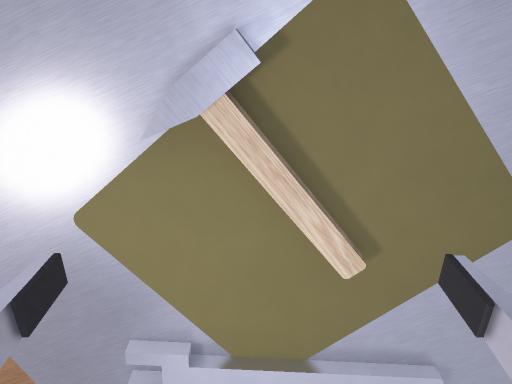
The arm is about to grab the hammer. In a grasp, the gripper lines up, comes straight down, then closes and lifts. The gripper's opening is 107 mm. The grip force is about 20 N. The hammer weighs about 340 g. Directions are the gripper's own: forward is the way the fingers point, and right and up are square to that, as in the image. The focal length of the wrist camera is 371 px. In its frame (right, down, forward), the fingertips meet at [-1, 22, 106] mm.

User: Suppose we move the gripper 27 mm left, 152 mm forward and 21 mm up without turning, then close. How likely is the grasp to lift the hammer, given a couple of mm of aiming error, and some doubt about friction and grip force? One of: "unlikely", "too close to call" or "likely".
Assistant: too close to call
